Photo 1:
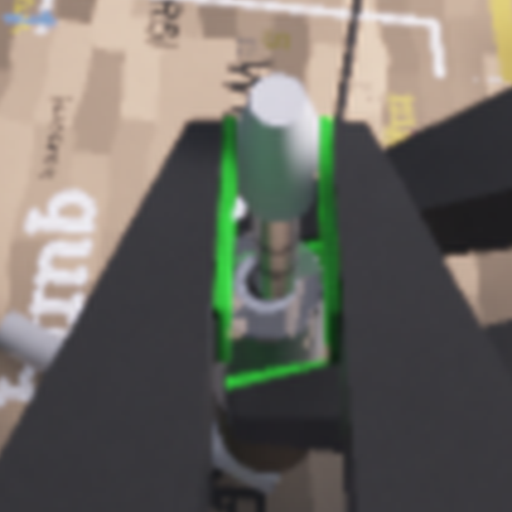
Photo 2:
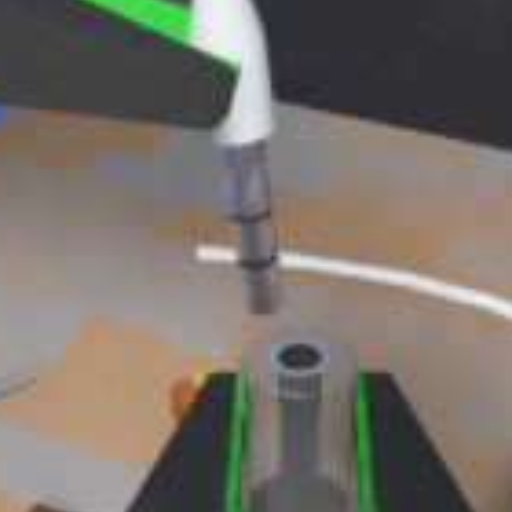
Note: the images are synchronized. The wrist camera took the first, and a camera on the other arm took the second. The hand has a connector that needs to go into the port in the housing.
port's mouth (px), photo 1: x=266, y=281
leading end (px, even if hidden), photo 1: x=275, y=281
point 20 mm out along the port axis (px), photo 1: x=266, y=209
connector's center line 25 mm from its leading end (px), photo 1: x=276, y=202
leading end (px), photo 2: x=264, y=307
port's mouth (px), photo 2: x=299, y=357
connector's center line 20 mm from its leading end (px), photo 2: x=248, y=192
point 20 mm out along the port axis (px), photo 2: x=299, y=247
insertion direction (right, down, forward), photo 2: [0.00, 0.92, 0.39]
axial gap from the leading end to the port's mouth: 9 mm
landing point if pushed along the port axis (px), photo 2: x=265, y=357
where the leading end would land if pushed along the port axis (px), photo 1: x=275, y=314
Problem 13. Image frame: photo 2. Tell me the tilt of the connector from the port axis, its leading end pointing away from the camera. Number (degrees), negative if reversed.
-1.1
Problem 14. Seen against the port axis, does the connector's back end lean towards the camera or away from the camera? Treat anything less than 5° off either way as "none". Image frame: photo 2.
none
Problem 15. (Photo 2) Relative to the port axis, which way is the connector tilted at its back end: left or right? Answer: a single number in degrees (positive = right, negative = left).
-6.1
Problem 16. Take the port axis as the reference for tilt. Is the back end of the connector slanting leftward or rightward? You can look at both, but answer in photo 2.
It slants leftward.
